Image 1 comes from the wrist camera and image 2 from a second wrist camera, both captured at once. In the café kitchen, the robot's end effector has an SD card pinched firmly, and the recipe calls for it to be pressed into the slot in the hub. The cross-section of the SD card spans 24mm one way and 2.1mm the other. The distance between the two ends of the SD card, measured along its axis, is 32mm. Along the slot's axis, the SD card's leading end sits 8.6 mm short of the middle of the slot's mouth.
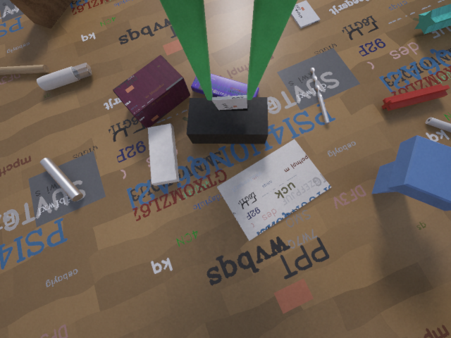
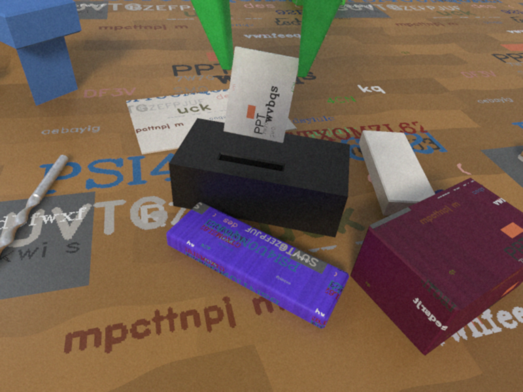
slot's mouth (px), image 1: [232, 108]
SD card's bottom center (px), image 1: [232, 108]
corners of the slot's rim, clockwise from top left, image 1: [218, 106], [247, 105], [247, 110], [217, 110]
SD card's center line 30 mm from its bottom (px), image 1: [229, 98]
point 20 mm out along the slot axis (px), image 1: [231, 94]
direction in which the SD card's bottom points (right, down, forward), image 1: [0.10, -0.06, 0.99]
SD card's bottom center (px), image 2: [253, 136]
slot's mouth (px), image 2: [251, 161]
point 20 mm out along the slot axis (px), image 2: [254, 118]
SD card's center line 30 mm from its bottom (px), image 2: [266, 58]
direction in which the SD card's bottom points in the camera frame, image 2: [-0.17, 0.90, 0.41]
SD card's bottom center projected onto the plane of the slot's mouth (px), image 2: [252, 154]
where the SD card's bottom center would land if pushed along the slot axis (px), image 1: [233, 113]
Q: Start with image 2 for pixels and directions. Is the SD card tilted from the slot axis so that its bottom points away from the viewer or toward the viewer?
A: toward
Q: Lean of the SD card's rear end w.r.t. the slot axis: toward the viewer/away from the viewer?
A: away
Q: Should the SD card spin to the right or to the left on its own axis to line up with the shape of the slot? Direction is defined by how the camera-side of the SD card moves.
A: left
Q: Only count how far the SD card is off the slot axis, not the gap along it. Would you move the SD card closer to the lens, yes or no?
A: Yes
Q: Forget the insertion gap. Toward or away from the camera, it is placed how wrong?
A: Too far away from the camera
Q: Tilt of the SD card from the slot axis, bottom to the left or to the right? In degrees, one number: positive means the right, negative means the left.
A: -5.1
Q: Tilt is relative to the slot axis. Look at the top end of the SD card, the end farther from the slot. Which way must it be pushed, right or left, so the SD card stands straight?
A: Left
